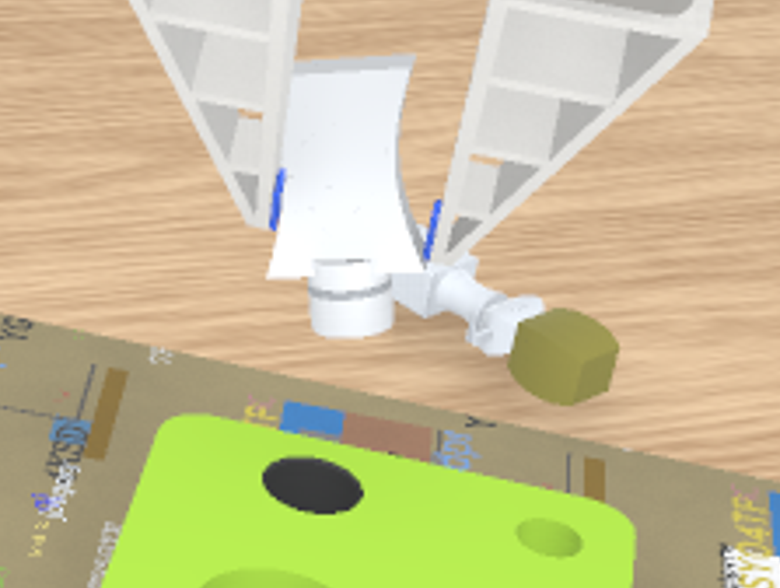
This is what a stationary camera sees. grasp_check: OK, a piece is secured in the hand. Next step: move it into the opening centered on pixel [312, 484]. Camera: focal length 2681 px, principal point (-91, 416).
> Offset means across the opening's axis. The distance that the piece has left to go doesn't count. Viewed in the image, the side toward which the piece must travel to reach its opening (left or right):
Left

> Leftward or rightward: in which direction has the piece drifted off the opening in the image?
Rightward

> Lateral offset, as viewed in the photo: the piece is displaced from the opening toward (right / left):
Right

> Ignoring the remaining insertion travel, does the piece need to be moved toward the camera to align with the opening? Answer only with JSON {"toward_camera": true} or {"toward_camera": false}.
{"toward_camera": true}

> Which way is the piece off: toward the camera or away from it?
Away from the camera, 18.4 mm.

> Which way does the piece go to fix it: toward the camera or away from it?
Toward the camera, 18.4 mm.

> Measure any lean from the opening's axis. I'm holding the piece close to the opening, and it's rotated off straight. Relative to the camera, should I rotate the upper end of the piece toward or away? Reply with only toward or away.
toward

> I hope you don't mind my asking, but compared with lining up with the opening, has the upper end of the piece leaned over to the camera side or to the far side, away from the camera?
Far side

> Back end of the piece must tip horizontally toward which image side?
Right

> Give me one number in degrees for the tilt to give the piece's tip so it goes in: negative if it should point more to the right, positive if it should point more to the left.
+15°
